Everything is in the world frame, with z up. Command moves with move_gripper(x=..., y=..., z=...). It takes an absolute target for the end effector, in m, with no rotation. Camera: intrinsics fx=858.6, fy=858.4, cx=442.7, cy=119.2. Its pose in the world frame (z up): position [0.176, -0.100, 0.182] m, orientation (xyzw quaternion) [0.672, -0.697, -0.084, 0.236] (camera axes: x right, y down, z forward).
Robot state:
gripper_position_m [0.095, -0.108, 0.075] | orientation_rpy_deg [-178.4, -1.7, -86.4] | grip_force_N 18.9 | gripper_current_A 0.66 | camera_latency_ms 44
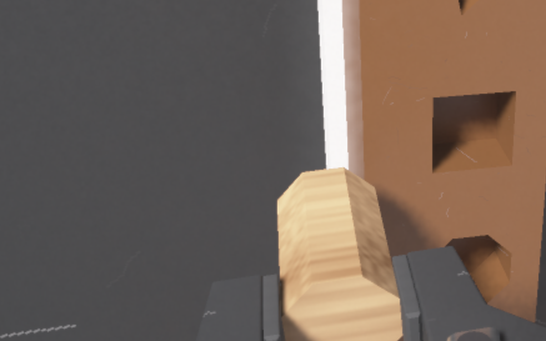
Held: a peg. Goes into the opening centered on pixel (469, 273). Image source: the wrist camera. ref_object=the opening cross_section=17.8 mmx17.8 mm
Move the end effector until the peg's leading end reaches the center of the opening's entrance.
move_gripper(x=0.071, y=-0.136, z=0.066)
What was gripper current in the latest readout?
0.66 A
